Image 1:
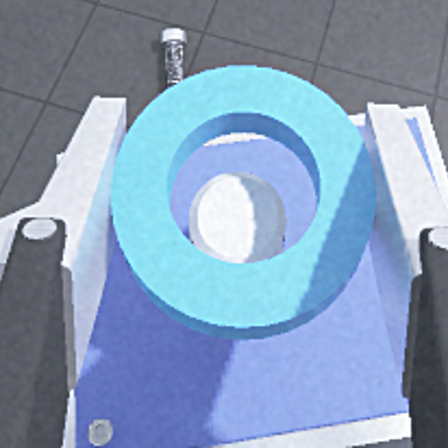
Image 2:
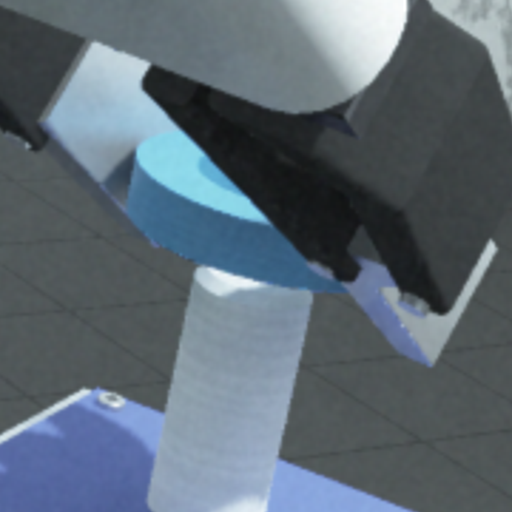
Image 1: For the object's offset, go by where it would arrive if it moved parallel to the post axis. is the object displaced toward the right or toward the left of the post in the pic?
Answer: toward the right

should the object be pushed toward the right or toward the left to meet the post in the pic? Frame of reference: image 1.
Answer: toward the left

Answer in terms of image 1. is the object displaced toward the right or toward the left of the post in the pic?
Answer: toward the right
